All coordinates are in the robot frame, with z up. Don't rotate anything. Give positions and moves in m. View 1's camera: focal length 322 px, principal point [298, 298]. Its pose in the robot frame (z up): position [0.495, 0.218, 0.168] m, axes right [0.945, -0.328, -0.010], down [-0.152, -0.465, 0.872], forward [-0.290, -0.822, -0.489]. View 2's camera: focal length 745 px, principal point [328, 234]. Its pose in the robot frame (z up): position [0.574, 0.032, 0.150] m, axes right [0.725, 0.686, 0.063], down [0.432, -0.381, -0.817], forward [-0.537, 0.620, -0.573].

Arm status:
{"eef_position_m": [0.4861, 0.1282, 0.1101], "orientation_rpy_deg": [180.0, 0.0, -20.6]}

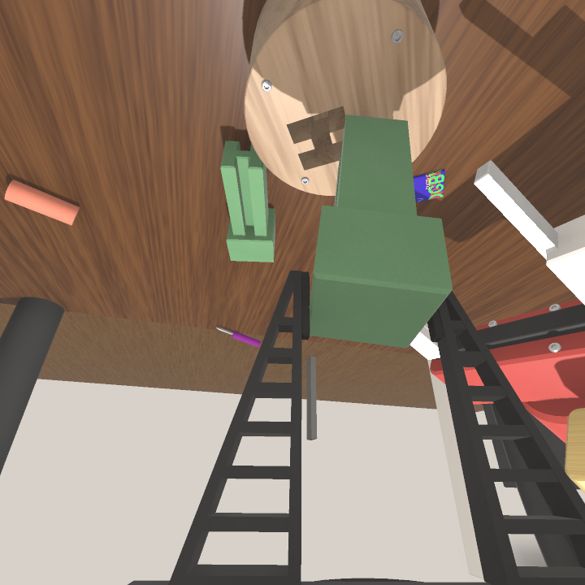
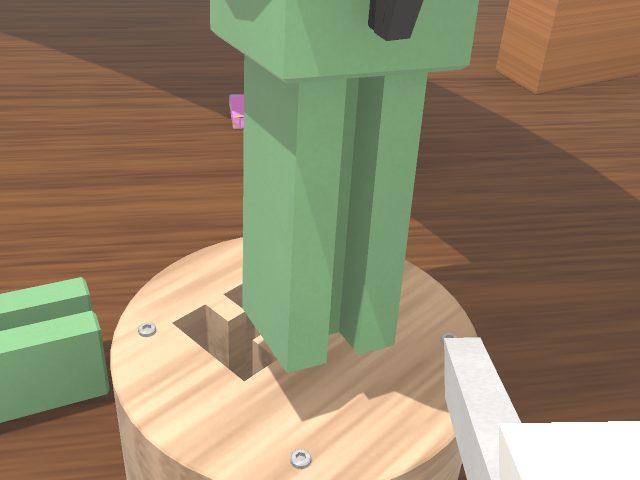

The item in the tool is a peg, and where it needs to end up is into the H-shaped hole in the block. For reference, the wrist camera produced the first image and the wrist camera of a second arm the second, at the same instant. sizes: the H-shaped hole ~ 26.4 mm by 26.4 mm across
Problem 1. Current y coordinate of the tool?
0.1282

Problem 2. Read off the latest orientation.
[180.0, 0.0, -20.6]

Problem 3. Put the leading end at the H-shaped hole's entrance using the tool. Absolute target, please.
[0.4645, 0.1280, 0.0972]

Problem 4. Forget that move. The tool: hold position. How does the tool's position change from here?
[0.0000, 0.0000, 0.0000]
